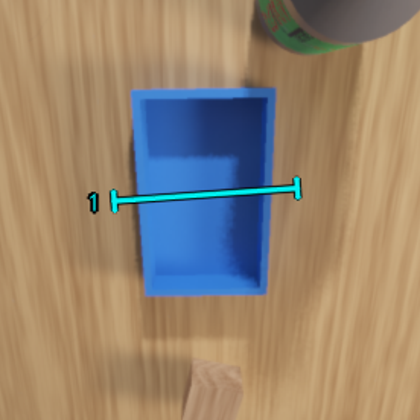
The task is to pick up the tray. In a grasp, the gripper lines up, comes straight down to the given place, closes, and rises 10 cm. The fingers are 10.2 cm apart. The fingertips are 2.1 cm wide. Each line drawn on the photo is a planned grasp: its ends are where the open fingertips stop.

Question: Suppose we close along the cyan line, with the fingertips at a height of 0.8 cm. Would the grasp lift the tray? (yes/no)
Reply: yes
